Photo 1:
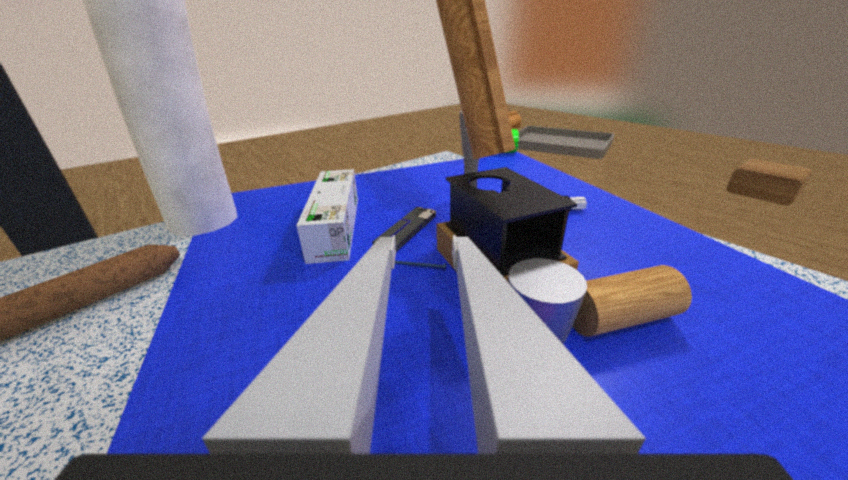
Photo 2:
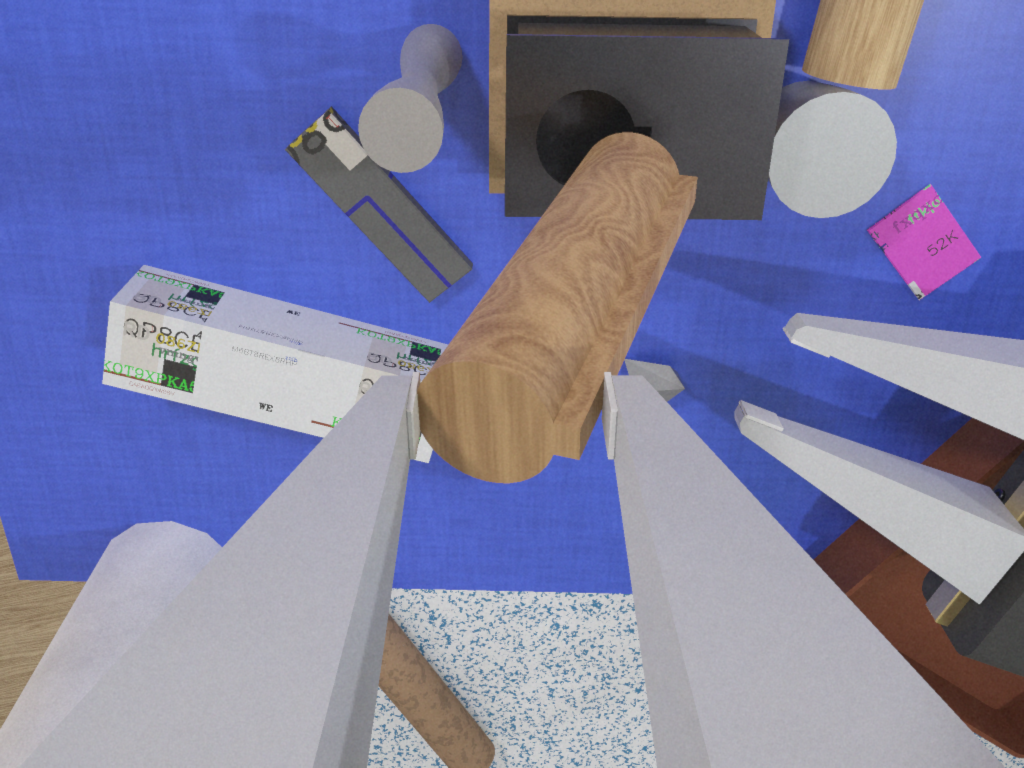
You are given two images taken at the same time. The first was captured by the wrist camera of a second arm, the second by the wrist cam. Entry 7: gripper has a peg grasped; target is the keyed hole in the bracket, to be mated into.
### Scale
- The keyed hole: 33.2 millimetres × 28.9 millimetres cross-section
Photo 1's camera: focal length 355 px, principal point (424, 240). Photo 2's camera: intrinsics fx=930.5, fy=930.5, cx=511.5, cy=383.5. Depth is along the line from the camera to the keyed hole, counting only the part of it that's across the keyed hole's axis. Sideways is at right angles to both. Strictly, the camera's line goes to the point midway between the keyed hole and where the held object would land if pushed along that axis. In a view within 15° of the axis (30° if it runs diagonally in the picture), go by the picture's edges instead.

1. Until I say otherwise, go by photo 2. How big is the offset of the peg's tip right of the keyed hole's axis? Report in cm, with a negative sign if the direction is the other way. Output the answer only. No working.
0.81
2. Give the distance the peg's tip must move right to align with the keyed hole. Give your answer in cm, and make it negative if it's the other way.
-0.81
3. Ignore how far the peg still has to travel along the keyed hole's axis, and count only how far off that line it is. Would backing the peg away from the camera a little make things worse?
Yes
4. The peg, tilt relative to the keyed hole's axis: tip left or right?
Right
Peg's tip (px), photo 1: (494, 153)
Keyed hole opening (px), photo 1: (489, 182)
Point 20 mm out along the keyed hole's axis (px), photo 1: (491, 154)
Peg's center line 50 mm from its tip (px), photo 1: (476, 72)
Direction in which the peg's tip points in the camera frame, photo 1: [0.27, 0.93, 0.24]
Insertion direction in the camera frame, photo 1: [0.03, 0.87, 0.50]
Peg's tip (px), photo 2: (629, 181)
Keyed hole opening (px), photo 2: (586, 141)
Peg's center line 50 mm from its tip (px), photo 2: (577, 267)
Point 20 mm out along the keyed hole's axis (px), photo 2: (591, 160)
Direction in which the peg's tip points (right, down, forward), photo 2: [0.33, -0.56, 0.76]
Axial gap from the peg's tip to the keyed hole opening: 2.38 cm
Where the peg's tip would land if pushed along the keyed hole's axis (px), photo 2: (620, 157)
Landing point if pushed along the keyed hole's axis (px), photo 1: (491, 188)
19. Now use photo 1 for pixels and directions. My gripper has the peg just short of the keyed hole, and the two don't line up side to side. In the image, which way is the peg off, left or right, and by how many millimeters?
Right, 1.7 mm
